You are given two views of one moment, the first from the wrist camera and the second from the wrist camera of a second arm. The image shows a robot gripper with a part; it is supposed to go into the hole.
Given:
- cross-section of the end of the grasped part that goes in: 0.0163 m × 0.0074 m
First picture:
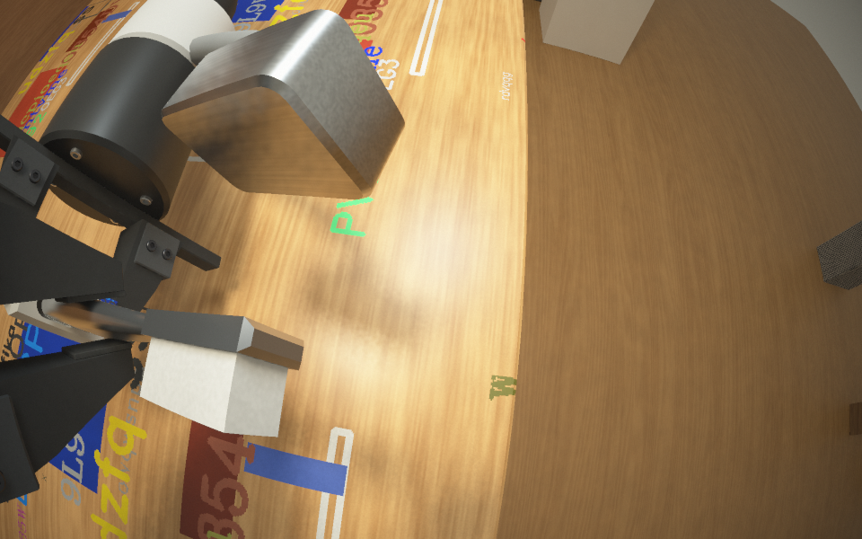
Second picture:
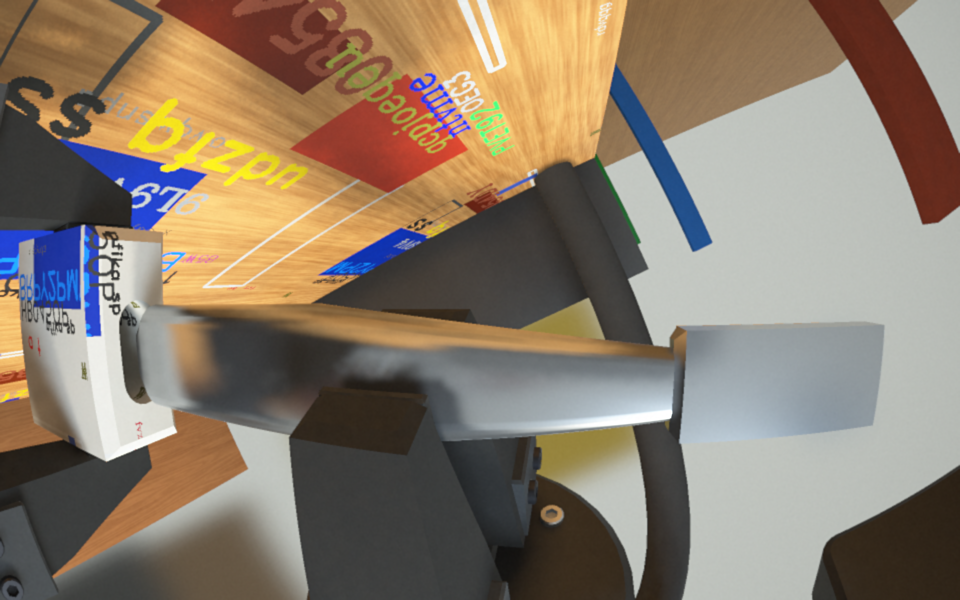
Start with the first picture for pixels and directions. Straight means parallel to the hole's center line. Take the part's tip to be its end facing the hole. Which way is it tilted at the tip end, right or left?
left
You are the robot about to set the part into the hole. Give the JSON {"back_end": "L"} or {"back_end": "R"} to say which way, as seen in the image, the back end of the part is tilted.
{"back_end": "R"}
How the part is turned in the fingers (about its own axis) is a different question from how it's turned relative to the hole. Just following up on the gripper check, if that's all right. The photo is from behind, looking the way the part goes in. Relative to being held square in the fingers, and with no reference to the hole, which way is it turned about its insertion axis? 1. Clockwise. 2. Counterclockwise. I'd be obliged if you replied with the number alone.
1
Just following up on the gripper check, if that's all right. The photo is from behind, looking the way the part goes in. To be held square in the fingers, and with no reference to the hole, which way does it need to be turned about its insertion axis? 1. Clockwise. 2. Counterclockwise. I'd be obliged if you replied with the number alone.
2
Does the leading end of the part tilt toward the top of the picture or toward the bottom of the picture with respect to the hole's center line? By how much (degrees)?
3 deg down
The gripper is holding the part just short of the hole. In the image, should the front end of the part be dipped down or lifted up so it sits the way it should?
up
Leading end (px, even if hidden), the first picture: [61, 310]
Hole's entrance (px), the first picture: [60, 309]
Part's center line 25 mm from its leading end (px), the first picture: [82, 314]
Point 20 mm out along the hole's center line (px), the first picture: [73, 317]
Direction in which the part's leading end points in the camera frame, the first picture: [-0.93, 0.03, 0.36]
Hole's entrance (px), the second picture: [140, 352]
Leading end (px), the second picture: [147, 354]
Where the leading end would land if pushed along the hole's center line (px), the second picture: [140, 353]
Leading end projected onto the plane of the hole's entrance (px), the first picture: [60, 309]
